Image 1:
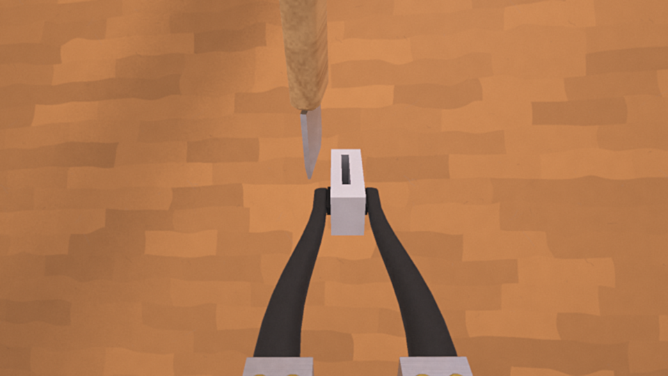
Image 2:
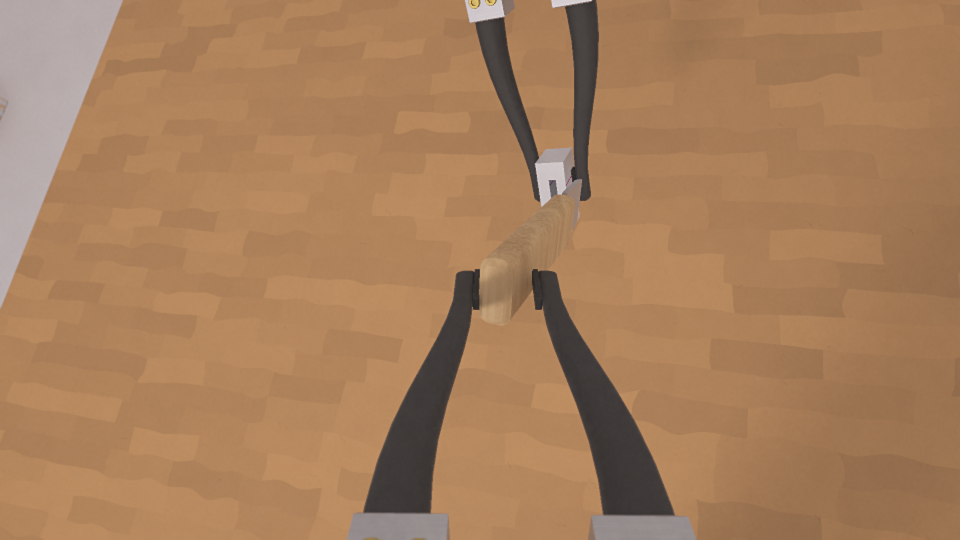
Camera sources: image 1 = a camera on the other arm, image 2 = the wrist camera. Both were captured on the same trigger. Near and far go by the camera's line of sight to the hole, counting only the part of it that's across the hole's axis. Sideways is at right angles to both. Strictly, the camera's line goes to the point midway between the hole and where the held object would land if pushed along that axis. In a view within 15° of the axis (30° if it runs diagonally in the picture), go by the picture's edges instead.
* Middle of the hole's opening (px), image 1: (345, 168)

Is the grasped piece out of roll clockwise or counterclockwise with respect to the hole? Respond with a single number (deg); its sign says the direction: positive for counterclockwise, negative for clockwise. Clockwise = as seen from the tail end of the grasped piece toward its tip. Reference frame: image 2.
-10.2
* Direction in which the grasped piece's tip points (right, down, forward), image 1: [0.01, 0.70, 0.72]
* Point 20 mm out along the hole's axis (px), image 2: (545, 219)
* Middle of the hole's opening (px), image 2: (555, 202)
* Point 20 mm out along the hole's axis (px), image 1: (346, 129)
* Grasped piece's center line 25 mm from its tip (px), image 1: (311, 115)

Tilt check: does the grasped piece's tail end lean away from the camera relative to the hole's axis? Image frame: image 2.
No

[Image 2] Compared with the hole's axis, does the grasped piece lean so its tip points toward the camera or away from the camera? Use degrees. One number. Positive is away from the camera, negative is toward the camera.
9.0
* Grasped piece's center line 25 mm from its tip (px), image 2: (566, 213)
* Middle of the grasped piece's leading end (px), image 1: (314, 162)
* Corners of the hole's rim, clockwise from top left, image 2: (548, 180), (555, 179), (561, 224), (554, 224)
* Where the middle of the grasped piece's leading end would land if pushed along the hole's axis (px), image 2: (580, 195)

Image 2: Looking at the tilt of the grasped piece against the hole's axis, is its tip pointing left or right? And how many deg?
Right, 5.5°

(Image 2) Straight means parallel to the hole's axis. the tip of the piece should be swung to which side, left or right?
left
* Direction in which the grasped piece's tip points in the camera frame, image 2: [0.38, -0.36, 0.85]

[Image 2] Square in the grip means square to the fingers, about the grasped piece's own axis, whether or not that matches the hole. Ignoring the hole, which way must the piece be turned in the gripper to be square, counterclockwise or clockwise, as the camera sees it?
It must be turned counterclockwise in the gripper.

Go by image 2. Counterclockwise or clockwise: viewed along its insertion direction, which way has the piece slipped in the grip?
It has slipped clockwise in the grip.
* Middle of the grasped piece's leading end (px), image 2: (578, 200)
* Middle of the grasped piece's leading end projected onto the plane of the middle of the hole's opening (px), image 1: (315, 173)

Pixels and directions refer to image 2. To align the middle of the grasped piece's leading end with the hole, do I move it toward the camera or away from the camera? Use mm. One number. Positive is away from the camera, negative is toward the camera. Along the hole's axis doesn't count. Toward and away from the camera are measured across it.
10.3

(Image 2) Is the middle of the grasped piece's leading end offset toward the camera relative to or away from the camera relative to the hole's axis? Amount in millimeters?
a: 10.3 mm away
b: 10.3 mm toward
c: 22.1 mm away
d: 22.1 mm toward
b
